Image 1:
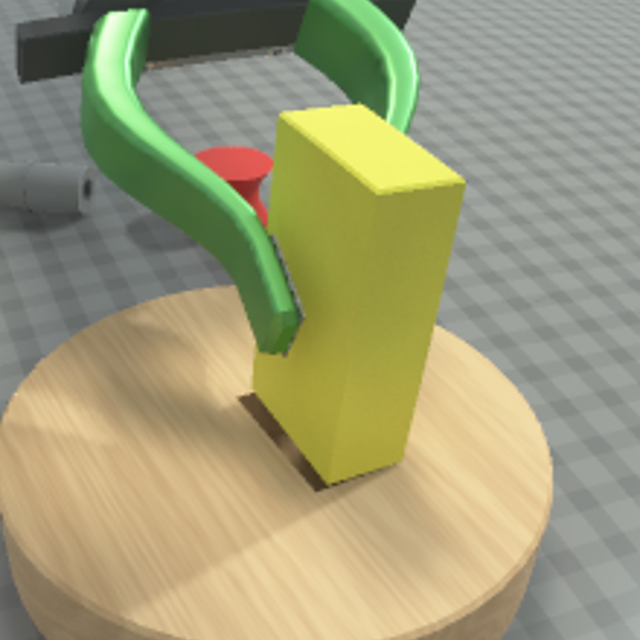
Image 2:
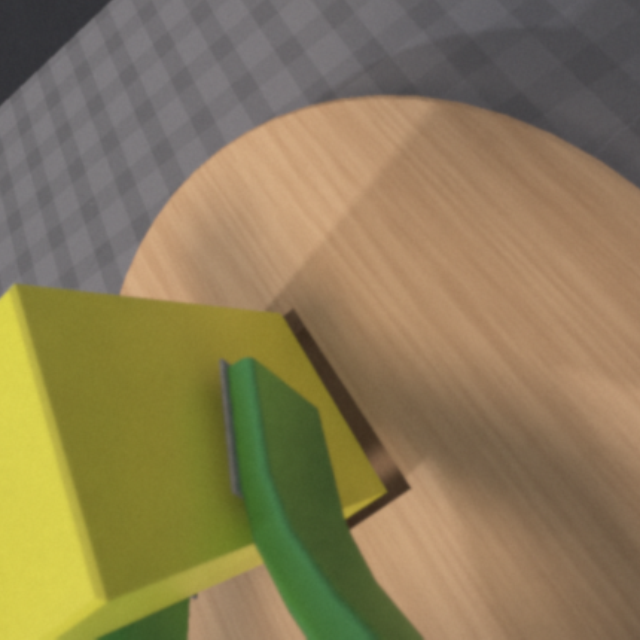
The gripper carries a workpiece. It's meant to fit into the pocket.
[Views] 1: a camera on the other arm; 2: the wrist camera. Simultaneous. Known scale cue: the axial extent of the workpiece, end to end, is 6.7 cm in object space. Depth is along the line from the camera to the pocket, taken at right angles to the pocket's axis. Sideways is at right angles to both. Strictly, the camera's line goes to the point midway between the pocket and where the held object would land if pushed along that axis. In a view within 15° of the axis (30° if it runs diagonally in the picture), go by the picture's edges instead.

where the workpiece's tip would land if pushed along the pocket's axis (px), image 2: (296, 420)
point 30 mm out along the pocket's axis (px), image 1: (322, 313)
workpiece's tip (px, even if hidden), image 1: (324, 425)
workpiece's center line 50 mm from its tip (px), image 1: (356, 223)
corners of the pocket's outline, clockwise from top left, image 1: (236, 397), (310, 374), (395, 464), (315, 492)
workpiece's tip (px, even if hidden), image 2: (294, 420)
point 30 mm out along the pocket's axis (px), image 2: (224, 436)
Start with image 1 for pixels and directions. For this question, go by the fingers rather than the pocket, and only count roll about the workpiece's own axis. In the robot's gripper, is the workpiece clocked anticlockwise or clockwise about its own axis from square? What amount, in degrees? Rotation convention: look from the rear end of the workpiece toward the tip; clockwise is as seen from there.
anticlockwise, 6.9°
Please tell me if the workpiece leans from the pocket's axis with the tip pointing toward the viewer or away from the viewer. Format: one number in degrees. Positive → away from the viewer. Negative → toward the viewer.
+0.8
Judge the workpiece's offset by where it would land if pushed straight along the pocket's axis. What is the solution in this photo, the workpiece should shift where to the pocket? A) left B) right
A
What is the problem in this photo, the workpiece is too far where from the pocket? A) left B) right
B
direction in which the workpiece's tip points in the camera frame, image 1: [-0.06, 0.67, 0.74]
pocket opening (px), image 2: (307, 419)
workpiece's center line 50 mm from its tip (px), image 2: (106, 446)
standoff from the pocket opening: 1 mm
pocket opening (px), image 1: (313, 429)
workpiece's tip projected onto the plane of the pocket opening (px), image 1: (323, 429)
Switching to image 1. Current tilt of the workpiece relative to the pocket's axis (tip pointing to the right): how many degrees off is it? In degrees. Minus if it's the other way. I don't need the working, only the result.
-3.2
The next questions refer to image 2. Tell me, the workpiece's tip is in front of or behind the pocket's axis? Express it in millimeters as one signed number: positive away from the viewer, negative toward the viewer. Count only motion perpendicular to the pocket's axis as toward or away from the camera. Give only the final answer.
+2
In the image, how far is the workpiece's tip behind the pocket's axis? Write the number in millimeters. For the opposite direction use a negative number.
+2
